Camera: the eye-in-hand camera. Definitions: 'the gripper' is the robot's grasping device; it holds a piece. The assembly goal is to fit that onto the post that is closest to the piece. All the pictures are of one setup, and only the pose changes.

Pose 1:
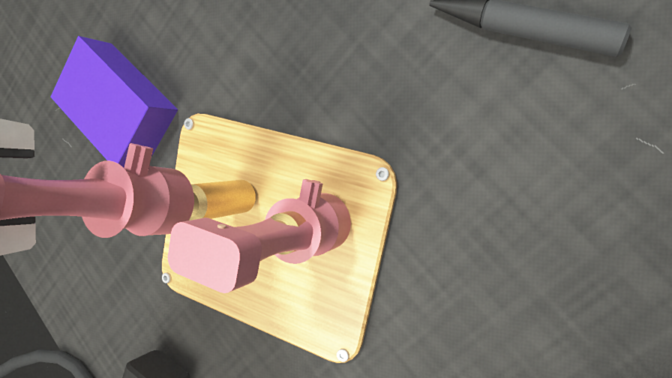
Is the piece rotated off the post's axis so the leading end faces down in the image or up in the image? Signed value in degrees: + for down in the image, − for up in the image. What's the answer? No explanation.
7

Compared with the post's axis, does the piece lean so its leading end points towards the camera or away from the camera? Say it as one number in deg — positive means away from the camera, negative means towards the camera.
1

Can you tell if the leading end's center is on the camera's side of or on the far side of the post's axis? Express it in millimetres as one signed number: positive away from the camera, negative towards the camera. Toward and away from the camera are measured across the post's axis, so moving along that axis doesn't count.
-1.0

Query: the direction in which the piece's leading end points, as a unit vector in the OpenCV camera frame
[0.43, 0.05, 0.90]

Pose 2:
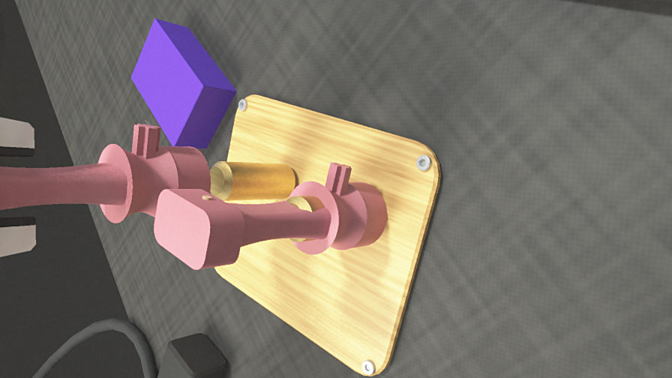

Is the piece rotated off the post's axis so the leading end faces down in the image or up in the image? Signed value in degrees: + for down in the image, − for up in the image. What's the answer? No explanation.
-2

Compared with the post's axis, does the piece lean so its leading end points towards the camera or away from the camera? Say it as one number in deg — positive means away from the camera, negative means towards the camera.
-1

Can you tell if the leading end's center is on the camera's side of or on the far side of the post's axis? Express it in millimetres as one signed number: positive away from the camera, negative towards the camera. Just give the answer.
-1.9

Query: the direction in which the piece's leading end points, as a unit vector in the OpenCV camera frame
[0.66, -0.04, 0.75]

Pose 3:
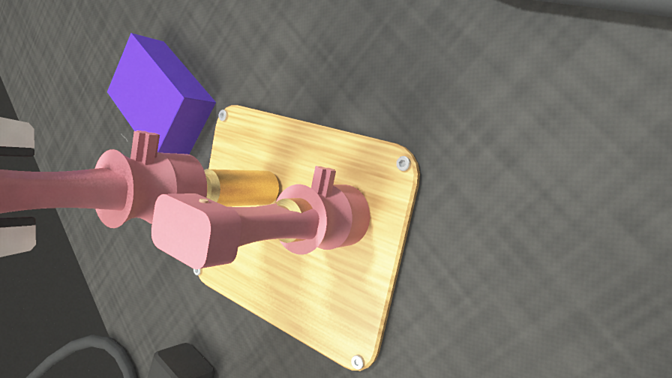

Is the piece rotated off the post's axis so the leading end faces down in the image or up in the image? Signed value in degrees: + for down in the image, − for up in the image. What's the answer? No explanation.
0

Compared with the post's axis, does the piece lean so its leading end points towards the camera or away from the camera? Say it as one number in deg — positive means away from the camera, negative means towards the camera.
0

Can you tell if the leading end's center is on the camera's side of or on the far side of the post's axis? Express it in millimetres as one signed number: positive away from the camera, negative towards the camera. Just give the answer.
-5.1

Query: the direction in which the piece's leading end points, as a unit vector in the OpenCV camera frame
[0.60, -0.01, 0.80]

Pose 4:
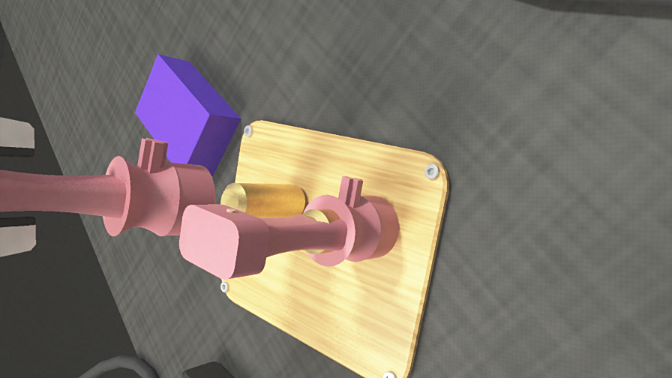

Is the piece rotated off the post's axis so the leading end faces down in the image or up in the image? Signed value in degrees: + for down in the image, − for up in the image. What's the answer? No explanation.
3

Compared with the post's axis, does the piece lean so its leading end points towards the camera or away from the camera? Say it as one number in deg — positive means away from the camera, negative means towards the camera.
-8

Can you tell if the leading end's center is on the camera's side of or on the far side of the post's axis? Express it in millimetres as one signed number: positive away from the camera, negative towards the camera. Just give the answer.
-5.9

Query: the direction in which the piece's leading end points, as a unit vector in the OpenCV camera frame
[0.73, 0.06, 0.68]

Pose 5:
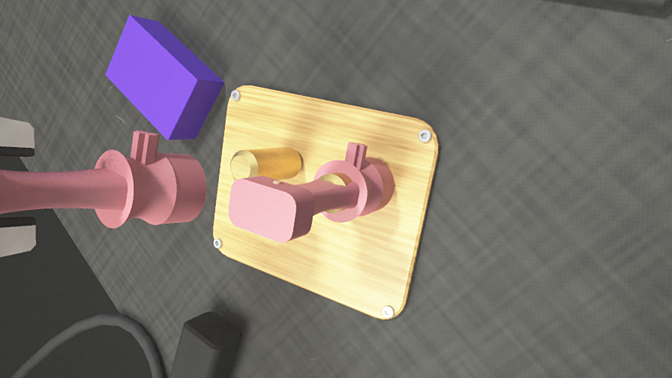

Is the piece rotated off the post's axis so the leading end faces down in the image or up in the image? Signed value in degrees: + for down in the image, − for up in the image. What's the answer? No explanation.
6

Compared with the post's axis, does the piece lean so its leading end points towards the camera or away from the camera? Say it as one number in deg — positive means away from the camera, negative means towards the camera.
-6

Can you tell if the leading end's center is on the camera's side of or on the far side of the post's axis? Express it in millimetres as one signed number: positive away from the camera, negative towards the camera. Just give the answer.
-0.1

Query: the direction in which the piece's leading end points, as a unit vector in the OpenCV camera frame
[0.59, -0.01, 0.81]

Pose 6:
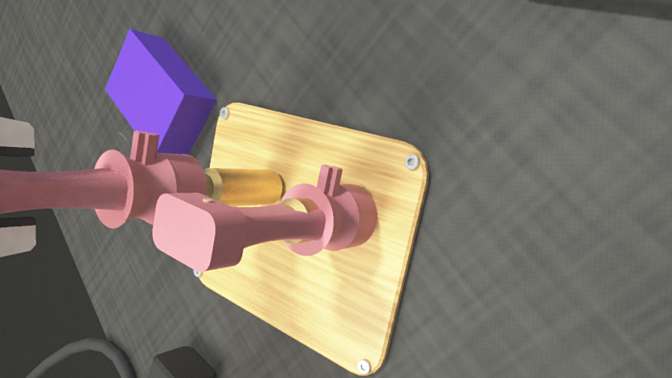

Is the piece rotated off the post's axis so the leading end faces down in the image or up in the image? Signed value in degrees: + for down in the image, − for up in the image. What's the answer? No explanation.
0

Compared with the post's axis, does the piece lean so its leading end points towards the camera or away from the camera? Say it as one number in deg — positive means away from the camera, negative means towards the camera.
0

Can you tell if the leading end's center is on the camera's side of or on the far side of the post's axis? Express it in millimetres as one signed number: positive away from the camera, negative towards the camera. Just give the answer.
0.0

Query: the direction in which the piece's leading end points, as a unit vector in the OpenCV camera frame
[0.59, -0.01, 0.81]

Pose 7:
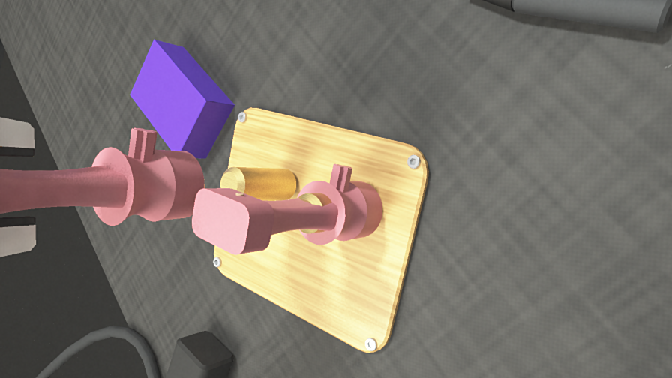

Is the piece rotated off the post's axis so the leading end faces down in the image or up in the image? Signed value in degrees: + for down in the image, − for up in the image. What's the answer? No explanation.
-1

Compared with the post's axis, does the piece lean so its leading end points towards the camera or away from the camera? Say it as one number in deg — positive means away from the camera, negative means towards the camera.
2

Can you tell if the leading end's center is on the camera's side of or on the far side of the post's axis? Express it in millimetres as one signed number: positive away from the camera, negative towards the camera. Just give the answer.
-7.2

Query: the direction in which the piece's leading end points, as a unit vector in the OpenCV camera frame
[0.56, -0.03, 0.83]
